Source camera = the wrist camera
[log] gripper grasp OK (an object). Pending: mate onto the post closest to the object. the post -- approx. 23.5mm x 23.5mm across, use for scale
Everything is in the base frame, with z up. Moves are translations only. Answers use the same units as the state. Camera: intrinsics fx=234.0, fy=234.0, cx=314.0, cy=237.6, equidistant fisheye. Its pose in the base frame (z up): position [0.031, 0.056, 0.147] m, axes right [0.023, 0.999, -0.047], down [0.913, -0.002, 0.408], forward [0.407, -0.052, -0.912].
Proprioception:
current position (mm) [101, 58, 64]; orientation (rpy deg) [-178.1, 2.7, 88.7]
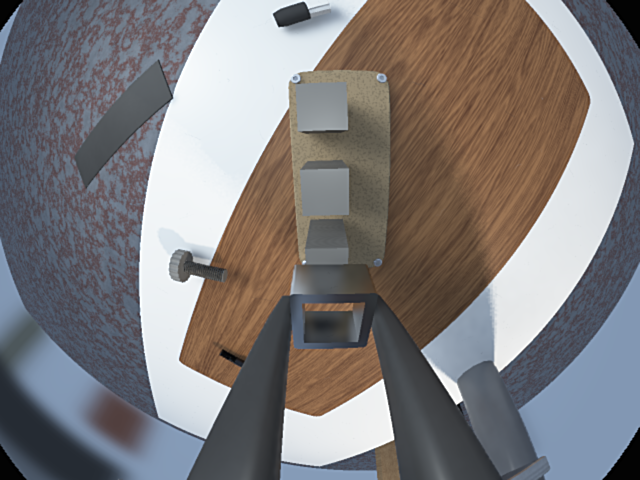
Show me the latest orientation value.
[-178.1, 2.7, 88.7]

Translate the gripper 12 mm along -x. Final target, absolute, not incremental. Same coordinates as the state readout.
[89, 58, 64]
